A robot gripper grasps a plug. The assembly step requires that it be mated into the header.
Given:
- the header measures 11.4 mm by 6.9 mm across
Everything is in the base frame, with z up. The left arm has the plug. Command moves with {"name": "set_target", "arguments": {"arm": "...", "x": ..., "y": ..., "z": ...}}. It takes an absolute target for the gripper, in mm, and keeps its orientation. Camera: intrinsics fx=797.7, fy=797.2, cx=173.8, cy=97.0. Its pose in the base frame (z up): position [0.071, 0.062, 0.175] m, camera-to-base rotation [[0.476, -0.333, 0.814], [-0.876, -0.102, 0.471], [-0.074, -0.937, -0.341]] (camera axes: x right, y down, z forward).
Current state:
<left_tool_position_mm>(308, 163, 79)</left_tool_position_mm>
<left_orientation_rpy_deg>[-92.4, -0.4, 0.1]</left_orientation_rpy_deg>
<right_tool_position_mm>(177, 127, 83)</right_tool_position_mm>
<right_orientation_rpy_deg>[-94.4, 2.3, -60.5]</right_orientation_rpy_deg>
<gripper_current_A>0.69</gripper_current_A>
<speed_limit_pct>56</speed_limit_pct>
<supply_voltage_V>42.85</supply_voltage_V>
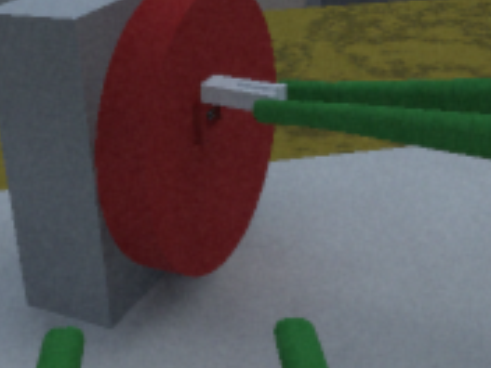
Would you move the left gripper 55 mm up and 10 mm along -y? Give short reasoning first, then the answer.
Now at (308, 163, 79)
Move by (0, -10, 55)
x: 308 + 0 = 308
y: 163 - 10 = 153
z: 79 + 55 = 134
Final answer: {"name": "set_target", "arguments": {"arm": "left", "x": 308, "y": 153, "z": 134}}
